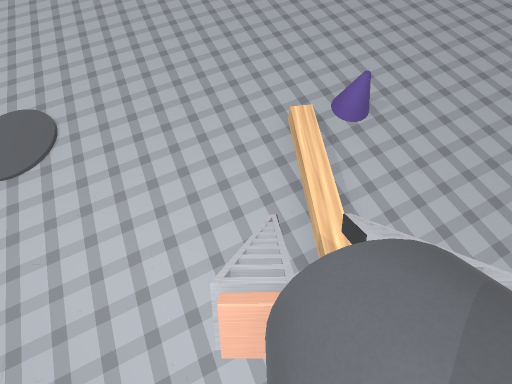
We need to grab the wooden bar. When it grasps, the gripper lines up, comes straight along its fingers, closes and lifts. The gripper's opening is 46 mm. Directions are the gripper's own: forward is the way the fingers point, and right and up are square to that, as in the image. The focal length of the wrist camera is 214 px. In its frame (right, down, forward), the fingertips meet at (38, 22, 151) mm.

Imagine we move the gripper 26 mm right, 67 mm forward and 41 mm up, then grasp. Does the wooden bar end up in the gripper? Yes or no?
No

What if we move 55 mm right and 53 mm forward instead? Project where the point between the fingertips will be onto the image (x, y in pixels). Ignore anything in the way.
(354, 199)

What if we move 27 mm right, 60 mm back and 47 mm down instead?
(386, 359)

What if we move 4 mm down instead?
(309, 228)

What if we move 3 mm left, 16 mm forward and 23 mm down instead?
(299, 241)
